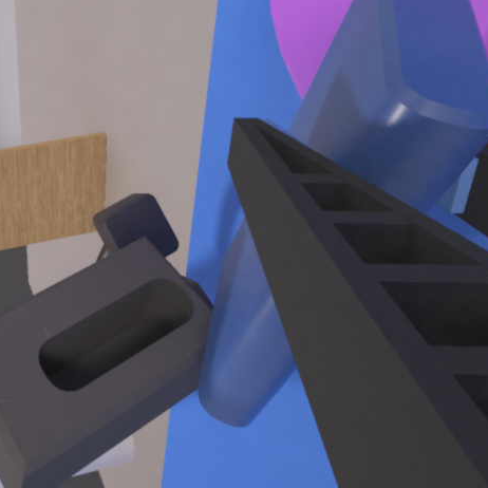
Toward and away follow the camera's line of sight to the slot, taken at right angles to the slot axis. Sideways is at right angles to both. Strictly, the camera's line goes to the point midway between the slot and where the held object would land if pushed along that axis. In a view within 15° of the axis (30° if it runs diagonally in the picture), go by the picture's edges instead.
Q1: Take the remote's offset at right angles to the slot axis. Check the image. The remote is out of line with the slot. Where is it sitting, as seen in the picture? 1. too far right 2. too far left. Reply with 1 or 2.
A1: 1
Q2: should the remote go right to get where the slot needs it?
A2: no
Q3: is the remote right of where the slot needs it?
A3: yes
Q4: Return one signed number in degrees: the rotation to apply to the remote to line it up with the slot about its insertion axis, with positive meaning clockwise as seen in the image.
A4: 35.3
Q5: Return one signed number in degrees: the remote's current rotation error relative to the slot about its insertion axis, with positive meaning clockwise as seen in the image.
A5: -35.3
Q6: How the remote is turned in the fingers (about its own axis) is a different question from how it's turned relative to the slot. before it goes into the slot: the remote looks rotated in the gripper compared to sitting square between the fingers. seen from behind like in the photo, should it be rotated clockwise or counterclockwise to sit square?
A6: counterclockwise
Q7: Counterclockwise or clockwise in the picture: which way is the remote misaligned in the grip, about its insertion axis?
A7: clockwise
